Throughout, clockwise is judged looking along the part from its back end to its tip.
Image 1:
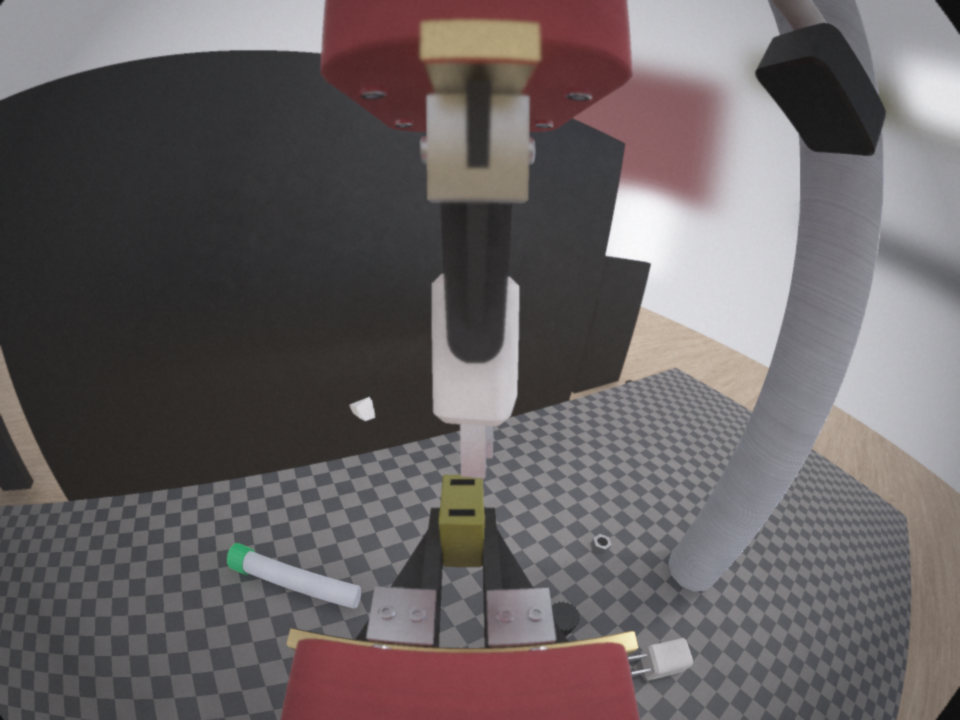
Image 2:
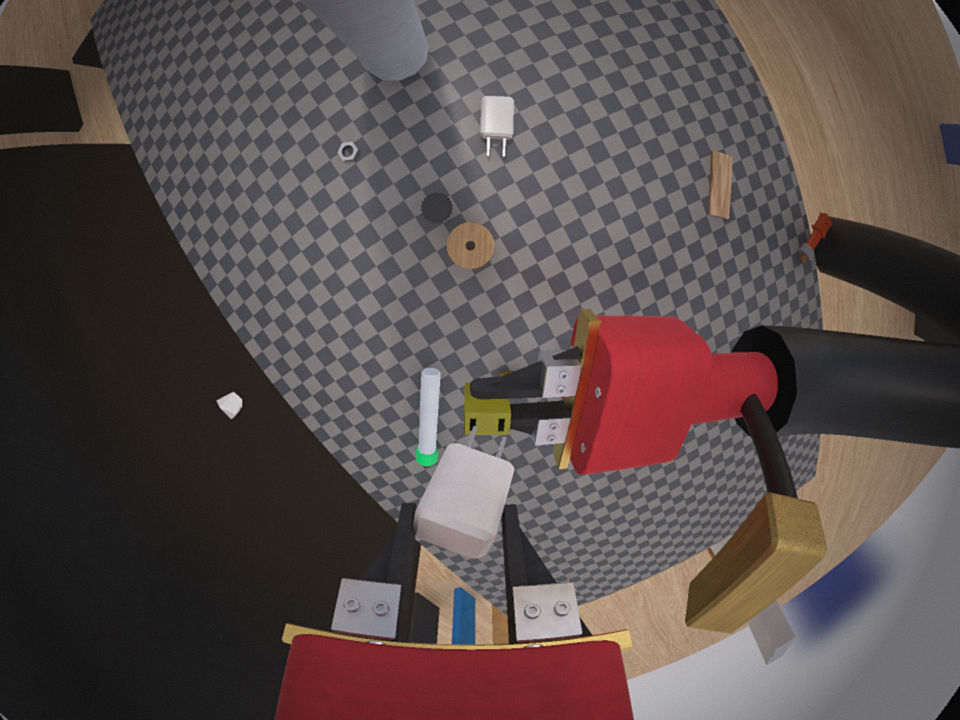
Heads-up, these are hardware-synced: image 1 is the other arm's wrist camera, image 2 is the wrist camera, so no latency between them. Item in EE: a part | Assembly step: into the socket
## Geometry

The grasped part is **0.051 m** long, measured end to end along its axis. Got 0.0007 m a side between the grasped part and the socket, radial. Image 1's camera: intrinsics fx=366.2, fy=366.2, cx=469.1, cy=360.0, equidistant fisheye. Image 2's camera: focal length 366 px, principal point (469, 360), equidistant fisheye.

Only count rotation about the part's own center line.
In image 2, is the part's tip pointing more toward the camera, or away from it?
away
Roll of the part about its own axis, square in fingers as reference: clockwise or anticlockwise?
clockwise
